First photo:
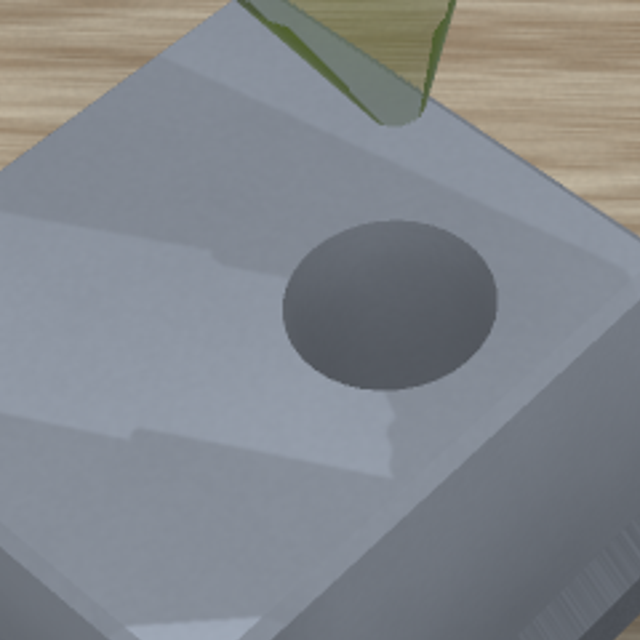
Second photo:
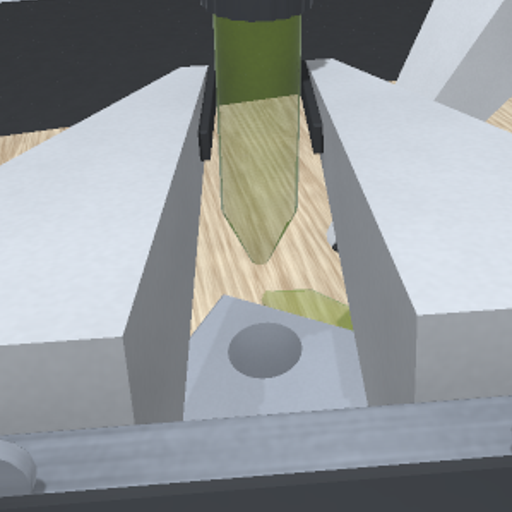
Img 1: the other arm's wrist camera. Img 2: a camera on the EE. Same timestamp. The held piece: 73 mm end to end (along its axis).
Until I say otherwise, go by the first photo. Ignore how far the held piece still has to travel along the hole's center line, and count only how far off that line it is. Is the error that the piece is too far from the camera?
No
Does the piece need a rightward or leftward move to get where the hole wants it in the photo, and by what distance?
Leftward, 3 mm
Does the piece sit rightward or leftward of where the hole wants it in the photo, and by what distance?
Rightward, 3 mm
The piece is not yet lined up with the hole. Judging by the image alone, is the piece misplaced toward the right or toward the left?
Toward the right
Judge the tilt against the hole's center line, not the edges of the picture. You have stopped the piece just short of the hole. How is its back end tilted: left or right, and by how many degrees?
Left, 6.1°
